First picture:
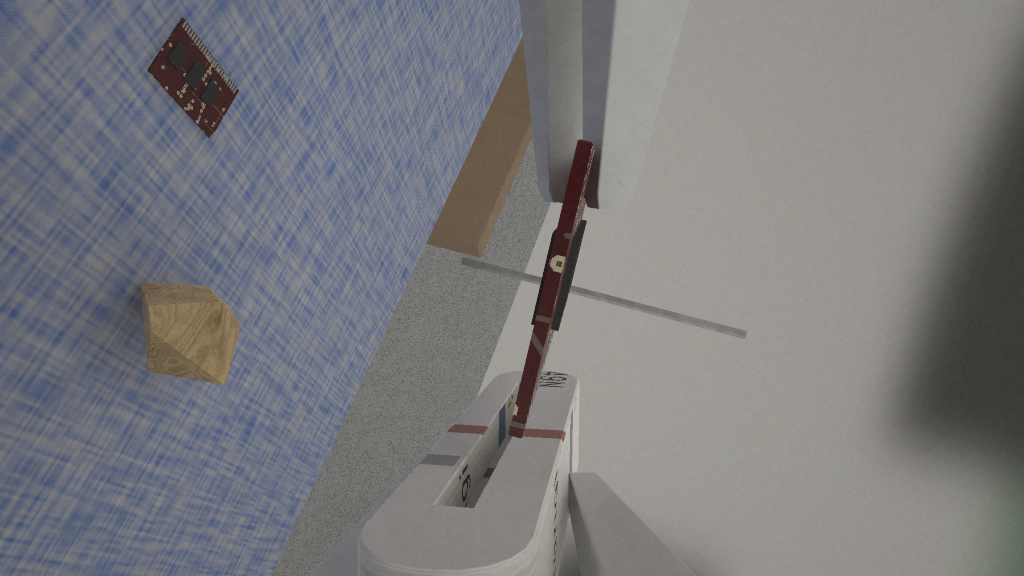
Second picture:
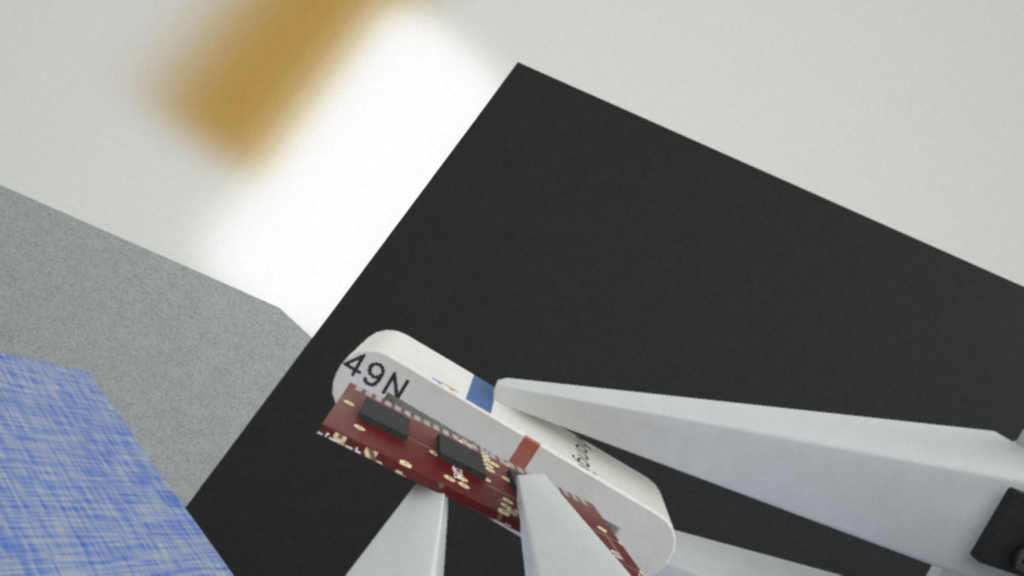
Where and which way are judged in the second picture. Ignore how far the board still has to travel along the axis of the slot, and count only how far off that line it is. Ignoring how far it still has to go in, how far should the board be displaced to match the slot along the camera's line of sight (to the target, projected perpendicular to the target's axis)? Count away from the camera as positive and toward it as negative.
+6.3 mm

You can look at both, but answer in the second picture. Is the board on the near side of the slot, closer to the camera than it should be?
Yes

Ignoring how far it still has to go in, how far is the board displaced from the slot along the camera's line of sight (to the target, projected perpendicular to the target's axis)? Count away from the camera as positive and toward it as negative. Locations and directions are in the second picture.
-6.3 mm

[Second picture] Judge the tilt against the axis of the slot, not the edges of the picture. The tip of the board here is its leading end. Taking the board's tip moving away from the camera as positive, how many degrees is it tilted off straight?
10.7°

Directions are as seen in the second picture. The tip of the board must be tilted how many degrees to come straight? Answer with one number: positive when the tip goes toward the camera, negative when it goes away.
+10.7°

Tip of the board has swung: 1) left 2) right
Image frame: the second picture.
1

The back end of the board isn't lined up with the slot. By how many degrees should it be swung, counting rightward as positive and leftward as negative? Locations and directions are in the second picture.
-8.5°

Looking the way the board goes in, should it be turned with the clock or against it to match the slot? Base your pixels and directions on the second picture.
With it

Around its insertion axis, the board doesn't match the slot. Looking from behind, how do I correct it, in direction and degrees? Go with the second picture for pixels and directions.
Clockwise by 2.2°

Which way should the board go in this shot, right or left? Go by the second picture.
It should go right.

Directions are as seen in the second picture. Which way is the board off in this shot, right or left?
It's off to the left.

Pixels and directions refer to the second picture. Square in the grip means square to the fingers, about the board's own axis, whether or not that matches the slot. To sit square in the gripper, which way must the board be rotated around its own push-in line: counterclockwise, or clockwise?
It must be rotated counterclockwise, by 29.8 degrees.
